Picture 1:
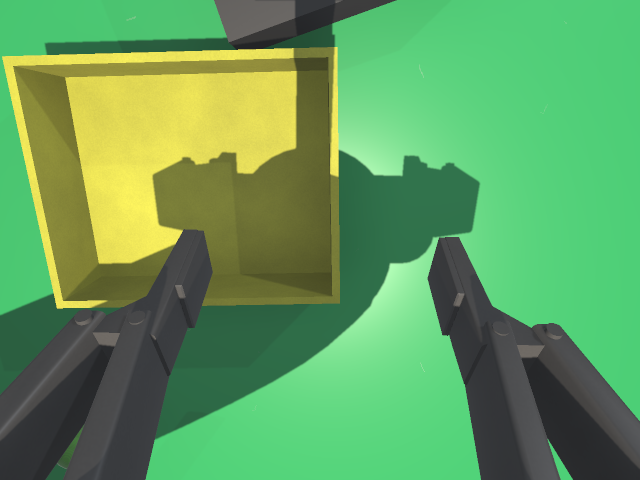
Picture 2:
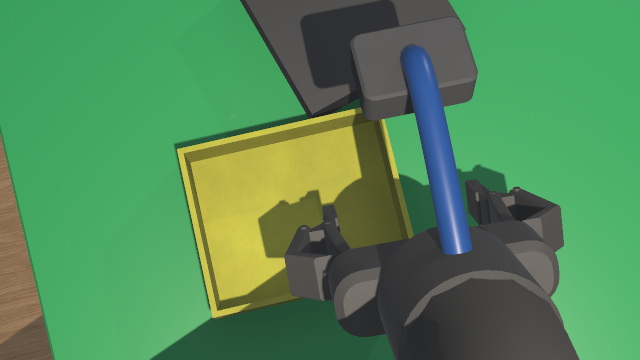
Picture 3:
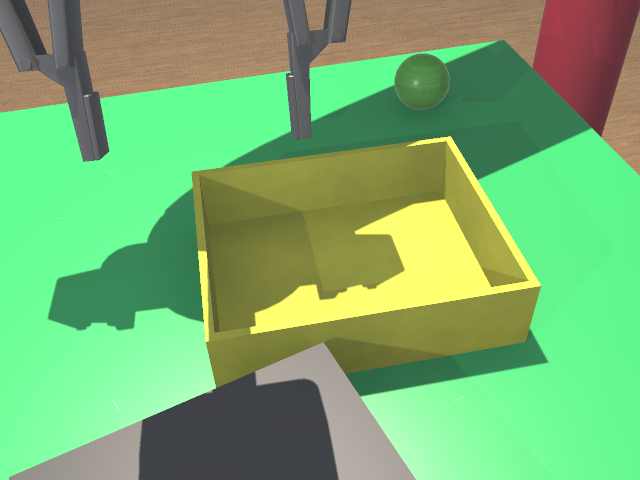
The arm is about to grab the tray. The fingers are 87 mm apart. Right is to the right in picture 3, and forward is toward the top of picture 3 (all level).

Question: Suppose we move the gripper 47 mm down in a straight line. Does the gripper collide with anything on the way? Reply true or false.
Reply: false
